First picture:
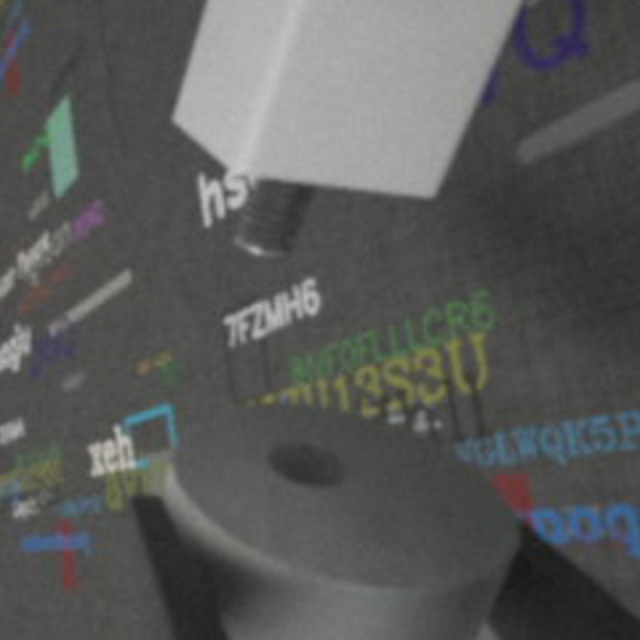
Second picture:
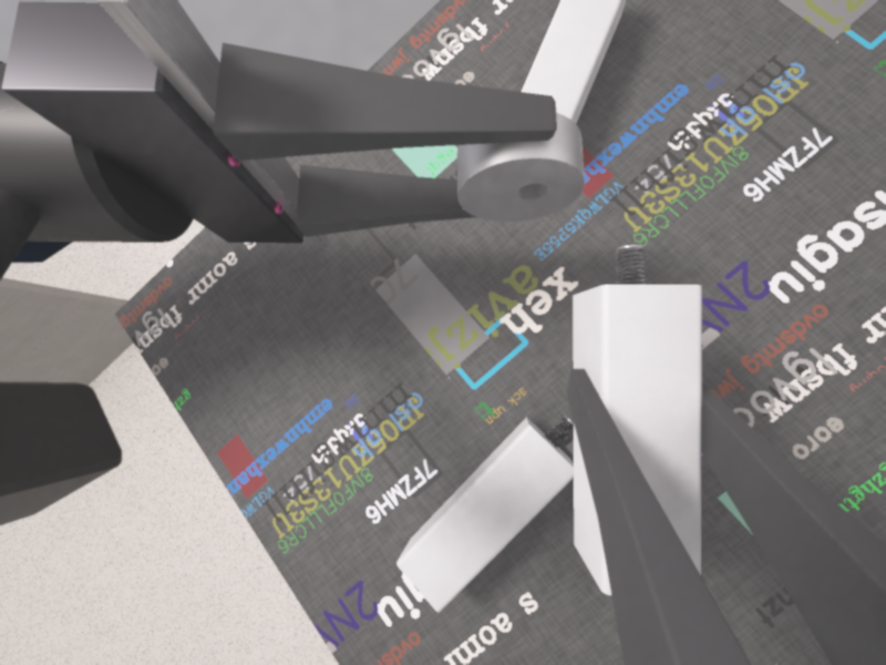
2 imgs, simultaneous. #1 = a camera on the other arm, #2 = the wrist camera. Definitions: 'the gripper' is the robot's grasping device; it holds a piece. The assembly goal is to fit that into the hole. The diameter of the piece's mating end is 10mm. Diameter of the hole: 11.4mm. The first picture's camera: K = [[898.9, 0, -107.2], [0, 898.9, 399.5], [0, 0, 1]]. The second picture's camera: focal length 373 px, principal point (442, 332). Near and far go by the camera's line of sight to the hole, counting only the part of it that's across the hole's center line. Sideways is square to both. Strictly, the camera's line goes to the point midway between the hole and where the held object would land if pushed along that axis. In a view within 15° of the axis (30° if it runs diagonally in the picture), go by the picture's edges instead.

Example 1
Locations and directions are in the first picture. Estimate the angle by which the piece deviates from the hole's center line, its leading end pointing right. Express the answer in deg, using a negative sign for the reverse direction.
-7.0

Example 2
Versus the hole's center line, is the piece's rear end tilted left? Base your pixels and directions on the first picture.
no

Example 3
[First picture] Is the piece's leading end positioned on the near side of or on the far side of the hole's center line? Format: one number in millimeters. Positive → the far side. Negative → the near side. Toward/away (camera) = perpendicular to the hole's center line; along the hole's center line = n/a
32

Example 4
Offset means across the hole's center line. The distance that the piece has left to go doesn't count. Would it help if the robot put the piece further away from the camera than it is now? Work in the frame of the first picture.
No

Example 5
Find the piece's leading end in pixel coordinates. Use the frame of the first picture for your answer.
(261, 245)

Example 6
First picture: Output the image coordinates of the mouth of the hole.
(306, 464)

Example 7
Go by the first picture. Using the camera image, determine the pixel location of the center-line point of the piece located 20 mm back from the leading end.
(304, 128)

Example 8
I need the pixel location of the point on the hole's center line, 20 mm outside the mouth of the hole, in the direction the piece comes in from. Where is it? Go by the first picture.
(340, 345)

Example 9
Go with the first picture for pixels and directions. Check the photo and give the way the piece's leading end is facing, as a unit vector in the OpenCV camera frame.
[-0.13, 0.85, 0.51]

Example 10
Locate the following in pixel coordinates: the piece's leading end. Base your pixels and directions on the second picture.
(630, 248)

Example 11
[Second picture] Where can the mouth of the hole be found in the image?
(532, 192)

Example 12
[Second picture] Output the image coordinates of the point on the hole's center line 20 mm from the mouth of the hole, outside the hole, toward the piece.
(534, 244)

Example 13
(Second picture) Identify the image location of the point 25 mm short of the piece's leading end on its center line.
(630, 316)

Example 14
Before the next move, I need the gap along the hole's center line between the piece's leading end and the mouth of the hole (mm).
21

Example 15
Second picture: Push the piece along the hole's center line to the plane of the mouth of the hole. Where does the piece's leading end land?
(625, 193)

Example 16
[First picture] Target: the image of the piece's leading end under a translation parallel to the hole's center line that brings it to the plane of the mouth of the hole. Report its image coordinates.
(237, 356)

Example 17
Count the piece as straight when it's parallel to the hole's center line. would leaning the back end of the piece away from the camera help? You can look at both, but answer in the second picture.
no
